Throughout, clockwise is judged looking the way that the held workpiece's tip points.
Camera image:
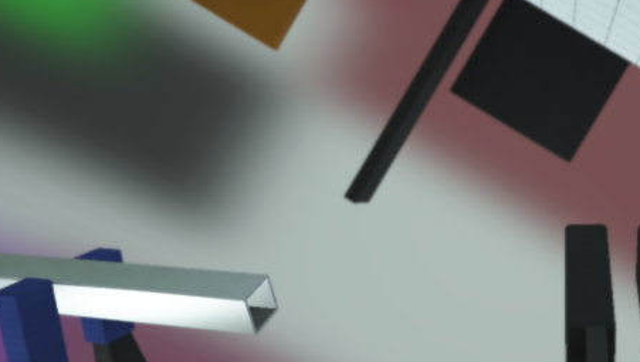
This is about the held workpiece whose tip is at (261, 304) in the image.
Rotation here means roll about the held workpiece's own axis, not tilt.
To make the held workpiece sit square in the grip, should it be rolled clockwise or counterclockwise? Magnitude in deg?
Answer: 14° counterclockwise
